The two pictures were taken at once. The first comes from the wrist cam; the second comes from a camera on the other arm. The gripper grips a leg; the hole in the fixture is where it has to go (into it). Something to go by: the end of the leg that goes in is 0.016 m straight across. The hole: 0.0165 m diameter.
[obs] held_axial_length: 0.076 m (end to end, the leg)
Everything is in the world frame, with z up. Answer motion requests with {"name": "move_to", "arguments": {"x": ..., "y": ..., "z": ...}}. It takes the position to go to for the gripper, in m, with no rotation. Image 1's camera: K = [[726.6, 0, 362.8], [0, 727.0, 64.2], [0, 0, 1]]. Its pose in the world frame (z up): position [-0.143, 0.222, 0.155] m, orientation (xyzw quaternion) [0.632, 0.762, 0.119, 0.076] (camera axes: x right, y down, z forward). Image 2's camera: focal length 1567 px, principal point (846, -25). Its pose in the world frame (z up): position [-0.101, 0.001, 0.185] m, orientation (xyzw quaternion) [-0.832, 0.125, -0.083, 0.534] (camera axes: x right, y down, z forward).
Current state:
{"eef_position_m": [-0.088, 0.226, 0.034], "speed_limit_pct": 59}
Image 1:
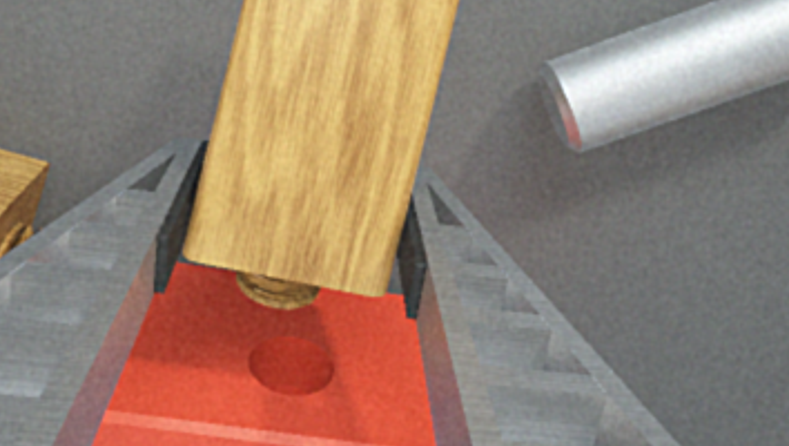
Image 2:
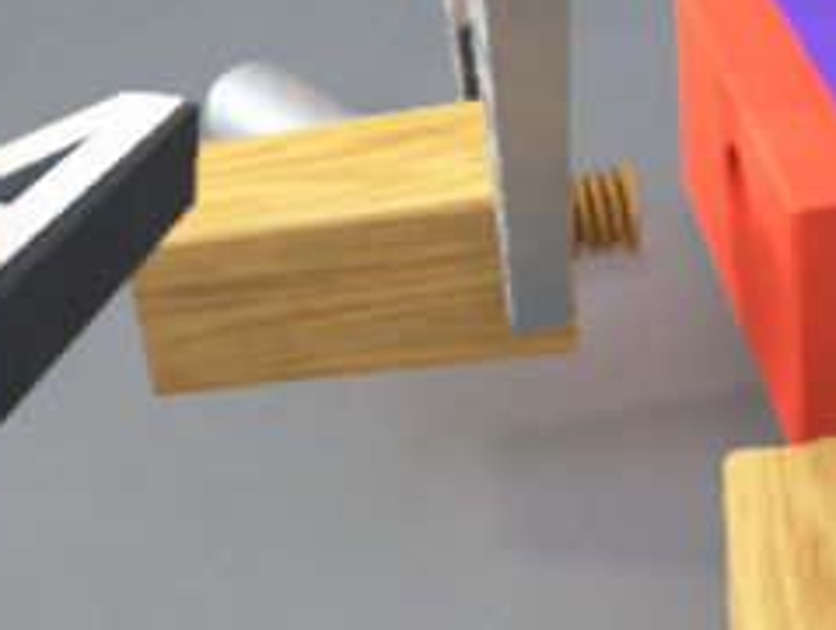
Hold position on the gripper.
{"name": "move_to", "arguments": {"x": -0.088, "y": 0.226, "z": 0.034}}
